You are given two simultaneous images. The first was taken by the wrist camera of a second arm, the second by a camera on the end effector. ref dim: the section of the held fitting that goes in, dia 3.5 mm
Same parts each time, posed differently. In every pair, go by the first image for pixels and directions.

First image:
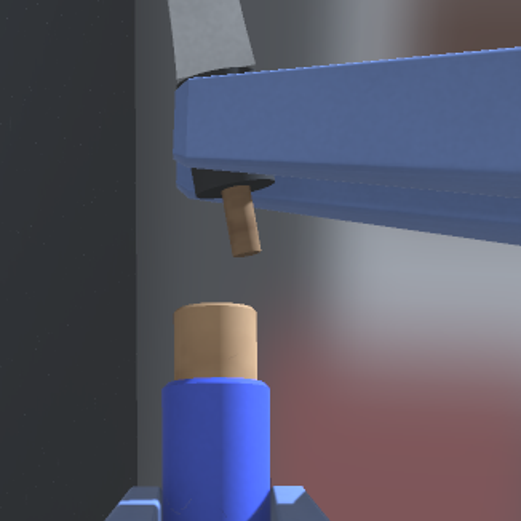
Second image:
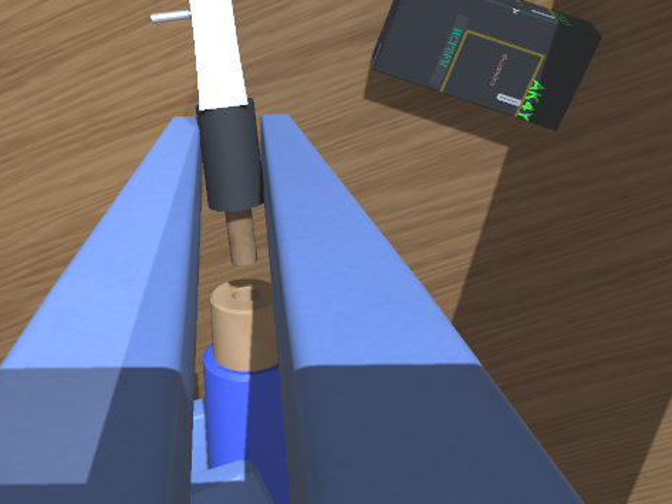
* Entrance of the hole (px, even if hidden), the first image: [215, 309]
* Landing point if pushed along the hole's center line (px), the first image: [247, 309]

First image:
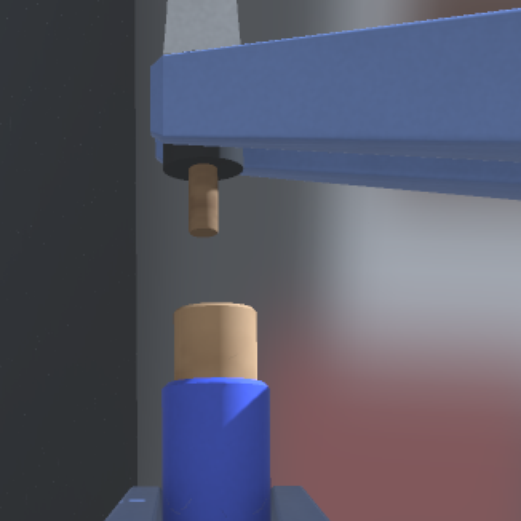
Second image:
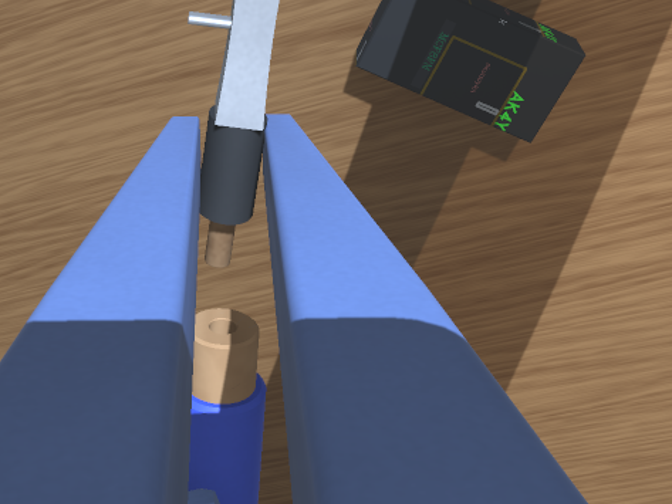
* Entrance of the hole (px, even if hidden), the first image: [215, 309]
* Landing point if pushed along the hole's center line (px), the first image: [204, 308]

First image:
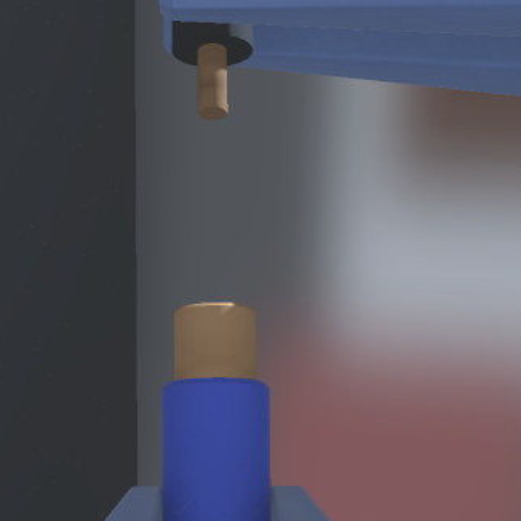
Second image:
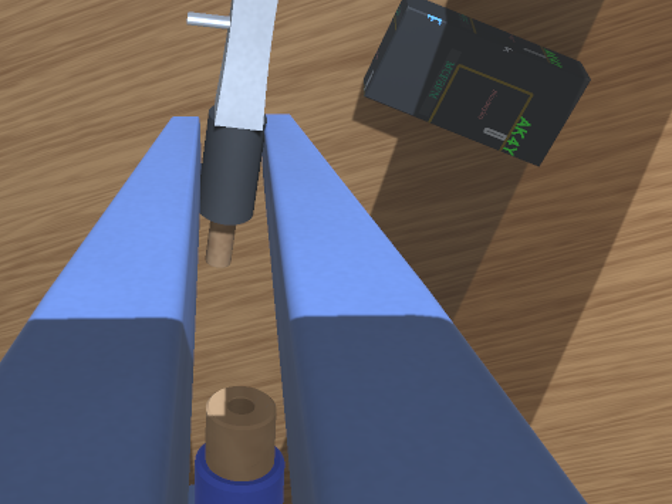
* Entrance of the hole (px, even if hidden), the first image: [215, 309]
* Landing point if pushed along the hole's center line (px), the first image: [213, 304]
